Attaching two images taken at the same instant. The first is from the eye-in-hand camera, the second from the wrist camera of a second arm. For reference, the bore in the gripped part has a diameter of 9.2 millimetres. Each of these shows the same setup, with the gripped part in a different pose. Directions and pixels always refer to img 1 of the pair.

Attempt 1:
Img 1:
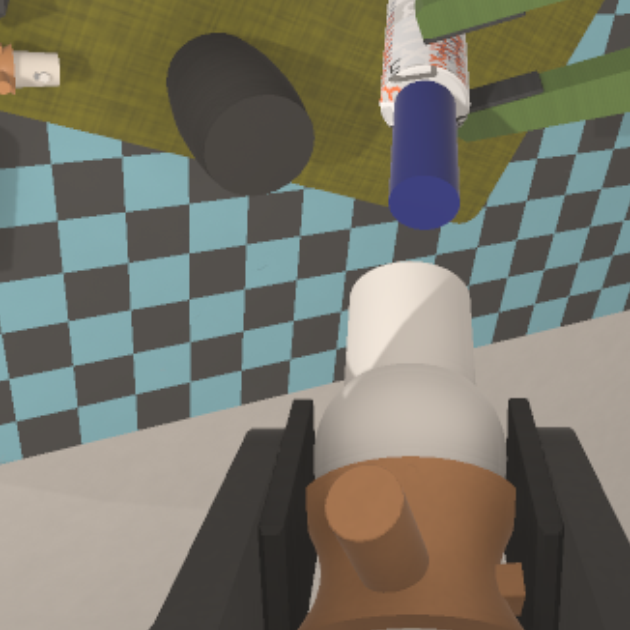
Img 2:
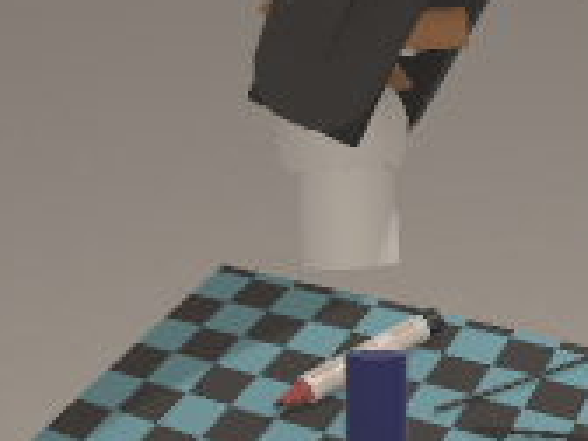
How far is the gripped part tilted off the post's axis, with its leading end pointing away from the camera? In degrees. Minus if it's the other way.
-4

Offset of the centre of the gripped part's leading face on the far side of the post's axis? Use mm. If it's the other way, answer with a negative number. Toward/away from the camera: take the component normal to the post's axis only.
4.2
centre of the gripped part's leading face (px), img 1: (409, 299)
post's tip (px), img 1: (424, 203)
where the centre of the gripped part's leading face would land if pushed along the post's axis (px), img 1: (411, 228)
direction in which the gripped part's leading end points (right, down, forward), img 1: [0.00, -0.71, 0.71]

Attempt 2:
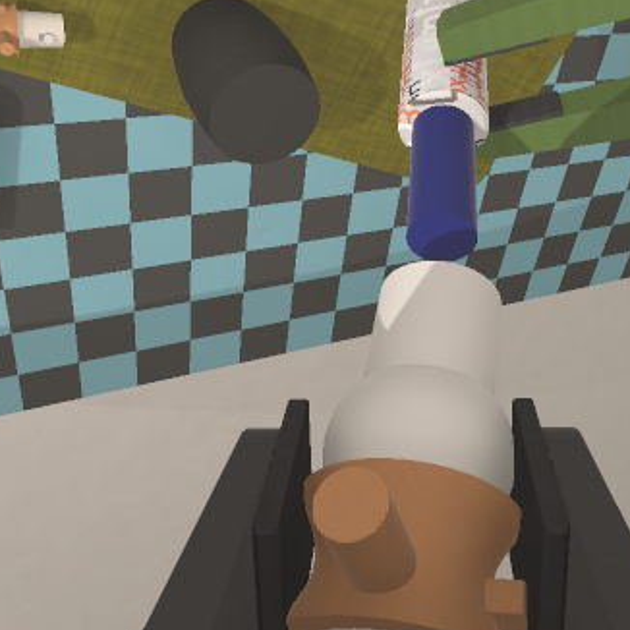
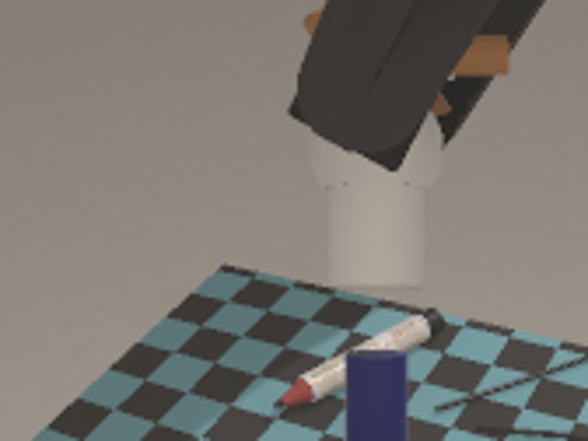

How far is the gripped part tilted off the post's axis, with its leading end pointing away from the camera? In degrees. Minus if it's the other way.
-1

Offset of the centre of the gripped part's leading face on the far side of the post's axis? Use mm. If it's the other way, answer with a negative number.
0.0
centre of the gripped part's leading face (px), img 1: (440, 298)
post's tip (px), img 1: (441, 238)
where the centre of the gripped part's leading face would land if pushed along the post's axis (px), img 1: (441, 238)
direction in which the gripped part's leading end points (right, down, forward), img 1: [0.13, -0.72, 0.68]

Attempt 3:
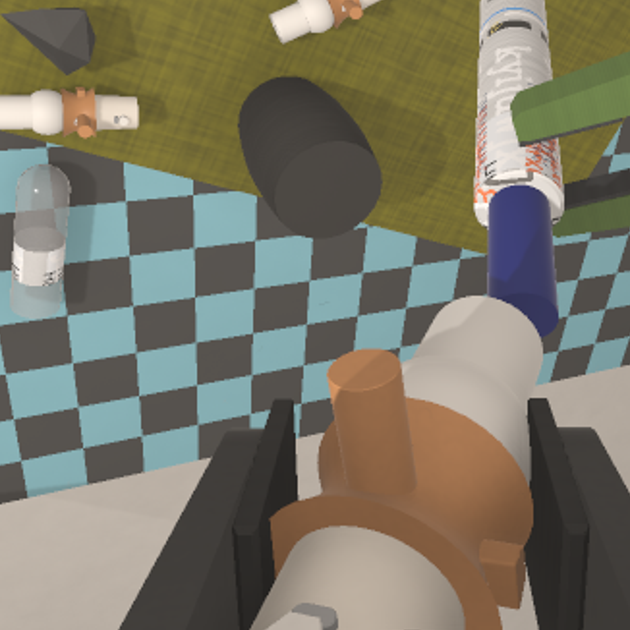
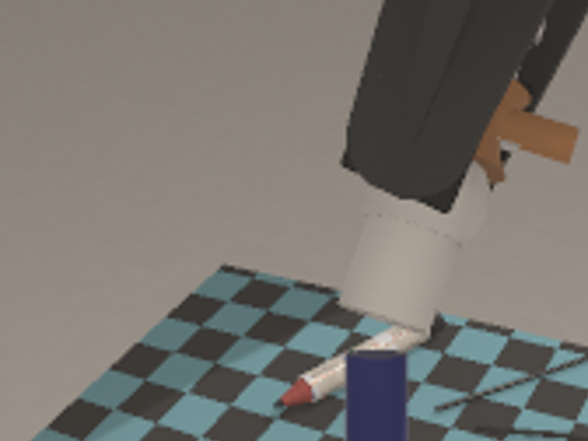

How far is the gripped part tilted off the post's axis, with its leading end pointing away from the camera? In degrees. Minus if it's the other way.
16

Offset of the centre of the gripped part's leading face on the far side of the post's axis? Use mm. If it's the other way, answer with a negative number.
0.2
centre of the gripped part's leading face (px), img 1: (486, 345)
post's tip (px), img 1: (522, 317)
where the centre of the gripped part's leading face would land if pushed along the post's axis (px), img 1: (486, 318)
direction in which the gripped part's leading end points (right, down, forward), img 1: [0.32, -0.40, 0.86]

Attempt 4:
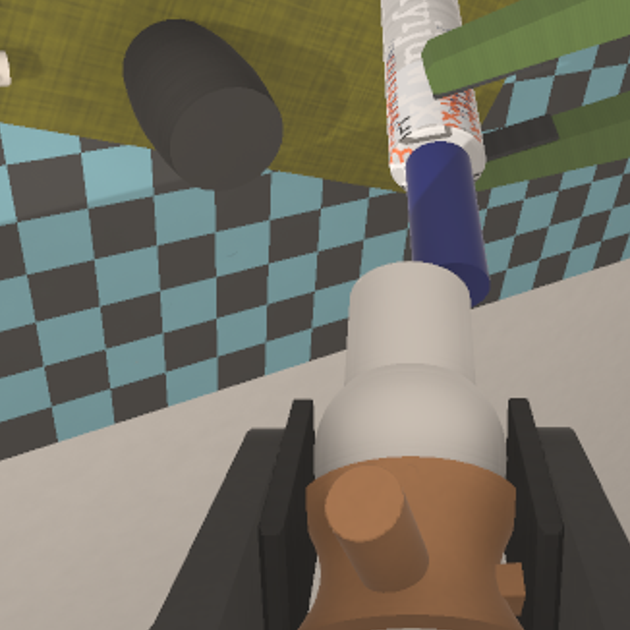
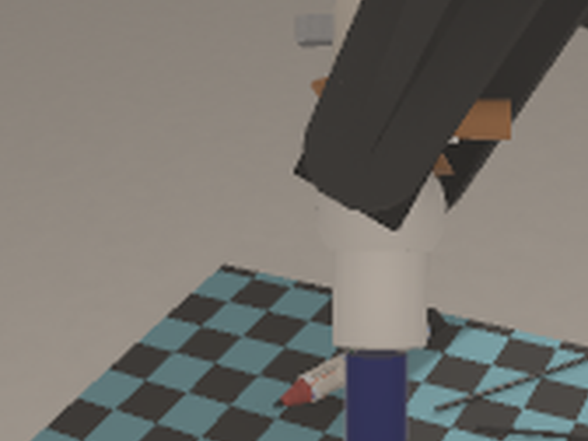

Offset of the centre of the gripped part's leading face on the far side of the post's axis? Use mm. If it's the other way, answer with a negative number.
0.7
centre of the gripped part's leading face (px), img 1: (409, 299)
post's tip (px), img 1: (452, 288)
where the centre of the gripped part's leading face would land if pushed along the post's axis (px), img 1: (409, 296)
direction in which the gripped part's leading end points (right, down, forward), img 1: [0.00, -0.71, 0.71]
